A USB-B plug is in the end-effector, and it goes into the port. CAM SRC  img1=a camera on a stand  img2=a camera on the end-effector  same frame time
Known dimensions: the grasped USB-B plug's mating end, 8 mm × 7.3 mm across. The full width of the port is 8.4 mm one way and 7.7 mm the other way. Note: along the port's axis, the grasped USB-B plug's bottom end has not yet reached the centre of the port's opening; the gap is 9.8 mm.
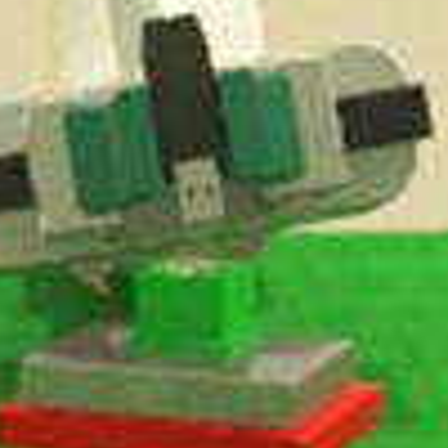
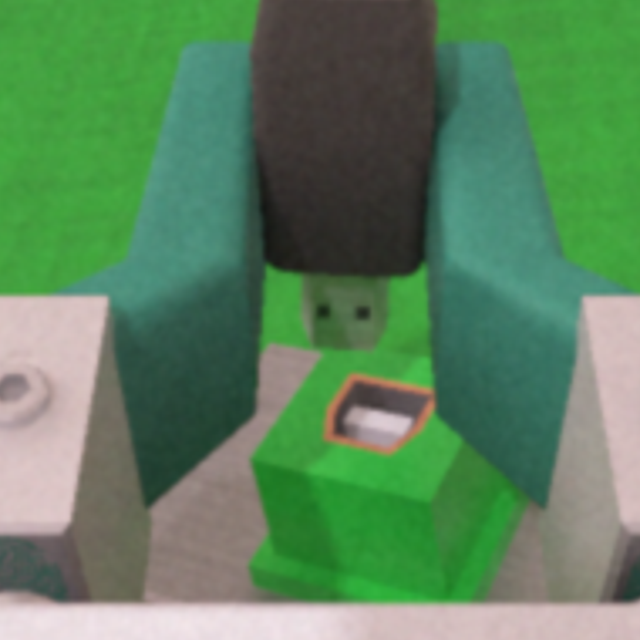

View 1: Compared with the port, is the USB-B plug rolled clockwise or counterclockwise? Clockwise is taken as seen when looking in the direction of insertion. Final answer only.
counterclockwise
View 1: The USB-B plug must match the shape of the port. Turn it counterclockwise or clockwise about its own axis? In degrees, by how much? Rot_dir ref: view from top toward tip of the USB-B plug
21° clockwise
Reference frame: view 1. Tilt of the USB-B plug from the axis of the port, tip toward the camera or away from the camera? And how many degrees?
13° toward
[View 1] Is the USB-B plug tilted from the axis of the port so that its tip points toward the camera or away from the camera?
toward
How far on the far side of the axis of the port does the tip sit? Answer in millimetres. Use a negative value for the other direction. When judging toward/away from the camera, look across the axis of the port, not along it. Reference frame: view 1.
-2.2
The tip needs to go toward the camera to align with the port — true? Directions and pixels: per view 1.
no
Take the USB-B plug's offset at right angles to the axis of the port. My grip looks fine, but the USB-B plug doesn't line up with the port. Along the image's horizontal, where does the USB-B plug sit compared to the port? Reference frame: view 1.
To the right of it.
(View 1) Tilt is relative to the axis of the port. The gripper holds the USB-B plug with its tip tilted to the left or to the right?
The tip is tilted to the right.
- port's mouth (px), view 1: (196, 267)
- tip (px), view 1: (204, 220)
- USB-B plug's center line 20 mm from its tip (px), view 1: (187, 121)
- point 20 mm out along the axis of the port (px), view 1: (196, 168)
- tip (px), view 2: (345, 320)
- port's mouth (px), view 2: (377, 414)
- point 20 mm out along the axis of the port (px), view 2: (344, 244)
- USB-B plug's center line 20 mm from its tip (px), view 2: (345, 169)
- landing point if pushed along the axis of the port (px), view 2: (361, 399)
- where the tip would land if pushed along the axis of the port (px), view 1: (204, 269)
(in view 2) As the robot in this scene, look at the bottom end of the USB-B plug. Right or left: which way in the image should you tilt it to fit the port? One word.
right
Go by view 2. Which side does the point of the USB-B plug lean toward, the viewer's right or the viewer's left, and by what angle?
The viewer's left, 7°
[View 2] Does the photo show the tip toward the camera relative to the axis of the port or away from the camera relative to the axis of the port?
away
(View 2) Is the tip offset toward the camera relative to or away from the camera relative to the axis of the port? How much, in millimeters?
2.5 mm away
